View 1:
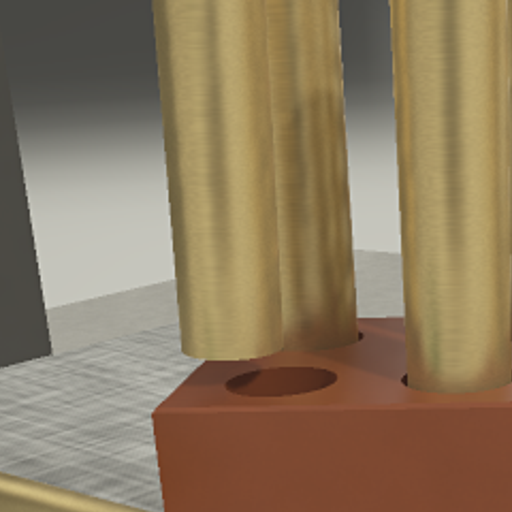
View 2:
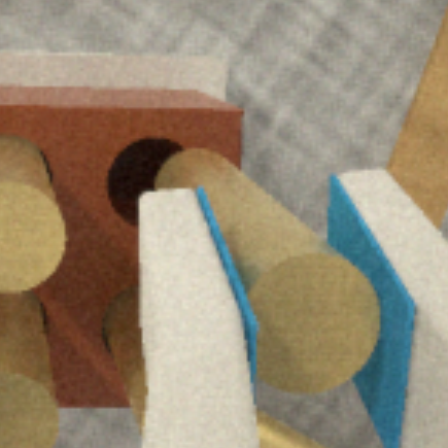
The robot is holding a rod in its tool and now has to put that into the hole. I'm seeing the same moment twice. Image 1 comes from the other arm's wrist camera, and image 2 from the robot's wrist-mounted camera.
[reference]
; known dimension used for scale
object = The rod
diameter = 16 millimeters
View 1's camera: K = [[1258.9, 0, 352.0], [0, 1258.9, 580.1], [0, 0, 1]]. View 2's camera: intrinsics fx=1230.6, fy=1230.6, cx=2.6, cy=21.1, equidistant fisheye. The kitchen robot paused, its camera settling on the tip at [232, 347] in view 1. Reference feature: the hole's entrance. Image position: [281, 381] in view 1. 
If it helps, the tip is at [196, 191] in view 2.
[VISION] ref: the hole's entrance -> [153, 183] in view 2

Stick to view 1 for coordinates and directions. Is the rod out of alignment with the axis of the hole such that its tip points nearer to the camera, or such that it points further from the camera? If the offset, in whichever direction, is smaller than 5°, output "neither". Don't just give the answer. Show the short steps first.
If it were straight, the rod would be seen about 77° from end-on
It's seen about 77° from end-on
Its back end leans 77 - 77 = 0°
Final answer: neither
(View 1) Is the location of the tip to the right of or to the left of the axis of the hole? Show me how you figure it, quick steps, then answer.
Tip at [232, 347], hole at [281, 381]
Gap along the axis ≈ 5.4 mm
Pushed straight in, it lands at [236, 381]
Its miss has a component of 44.7 px to the left
Scale that way ≈ 6.35 px/mm
Offset = 44.7 / 6.35 = 7.0 mm
Final answer: left
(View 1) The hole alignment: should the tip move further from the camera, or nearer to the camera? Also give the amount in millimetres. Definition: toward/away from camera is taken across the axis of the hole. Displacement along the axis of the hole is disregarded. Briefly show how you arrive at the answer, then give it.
Tip at [232, 347], hole at [281, 381]
Gap along the axis ≈ 5.4 mm
Pushed straight in, it lands at [236, 381]
Its miss has a component of 3.7 px further from the camera
Scale that way ≈ 1.62 px/mm
Offset = 3.7 / 1.62 = 2.3 mm
Final answer: nearer, 2.3 mm
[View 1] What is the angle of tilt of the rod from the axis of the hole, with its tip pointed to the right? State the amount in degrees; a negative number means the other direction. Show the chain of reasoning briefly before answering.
Tip at [232, 347]
30 mm back along its center line: [219, 146]
If it were straight, that would be at [212, 146]
The difference has a component of 7.2 px to the right
At about 6.82 px/mm, that's 7.2 / 6.82 = 1.1 mm
Its back end leans asin(1.1 / 30) = 2° that way, so its tip points to the left
Final answer: -2
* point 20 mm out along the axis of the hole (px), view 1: [269, 251]
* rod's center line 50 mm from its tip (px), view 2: [241, 243]
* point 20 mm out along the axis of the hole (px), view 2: [168, 200]
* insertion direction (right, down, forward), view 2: [-0.01, -0.01, 1.00]
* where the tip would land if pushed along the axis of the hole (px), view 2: [192, 186]
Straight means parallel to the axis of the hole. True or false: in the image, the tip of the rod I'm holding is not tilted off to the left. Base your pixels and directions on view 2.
True
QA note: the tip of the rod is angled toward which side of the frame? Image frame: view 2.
Right
